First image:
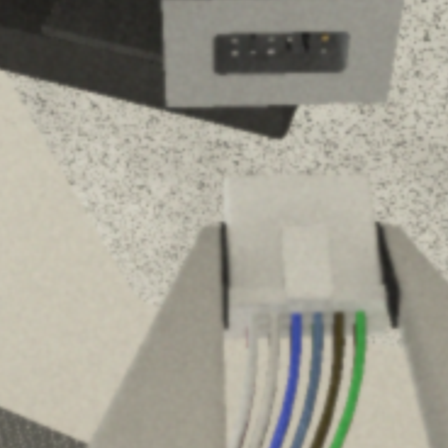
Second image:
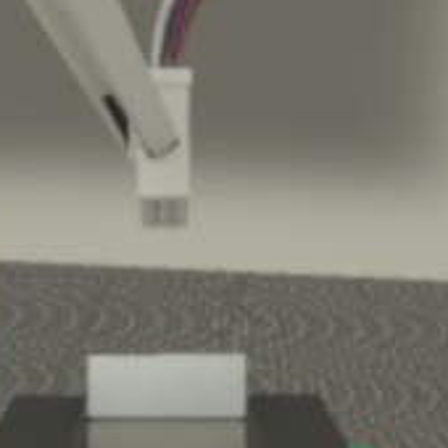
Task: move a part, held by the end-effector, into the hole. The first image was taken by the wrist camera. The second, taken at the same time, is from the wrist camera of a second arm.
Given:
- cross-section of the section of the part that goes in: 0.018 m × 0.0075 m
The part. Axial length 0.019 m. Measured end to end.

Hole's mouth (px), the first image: (280, 53)
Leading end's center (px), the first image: (295, 191)
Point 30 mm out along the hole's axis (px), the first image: (297, 231)
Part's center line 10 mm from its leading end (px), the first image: (301, 257)
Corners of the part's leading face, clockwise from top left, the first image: (224, 174), (369, 171), (363, 207), (223, 210)
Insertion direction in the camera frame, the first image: [0.00, -0.79, 0.61]
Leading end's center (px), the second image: (164, 213)
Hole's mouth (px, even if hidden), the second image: (166, 368)
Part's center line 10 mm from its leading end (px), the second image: (163, 149)
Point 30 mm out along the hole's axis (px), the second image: (165, 175)
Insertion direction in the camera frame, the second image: [0.01, 1.00, -0.04]
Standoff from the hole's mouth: 24.0 mm
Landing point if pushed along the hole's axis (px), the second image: (165, 368)
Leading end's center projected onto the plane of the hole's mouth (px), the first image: (281, 52)
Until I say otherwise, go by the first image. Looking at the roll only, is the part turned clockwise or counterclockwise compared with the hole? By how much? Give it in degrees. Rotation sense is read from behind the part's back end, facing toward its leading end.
0°
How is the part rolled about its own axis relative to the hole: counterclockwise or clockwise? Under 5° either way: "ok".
ok
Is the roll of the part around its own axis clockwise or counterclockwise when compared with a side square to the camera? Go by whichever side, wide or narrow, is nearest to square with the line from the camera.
Clockwise
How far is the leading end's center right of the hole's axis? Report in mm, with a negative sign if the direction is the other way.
0.1
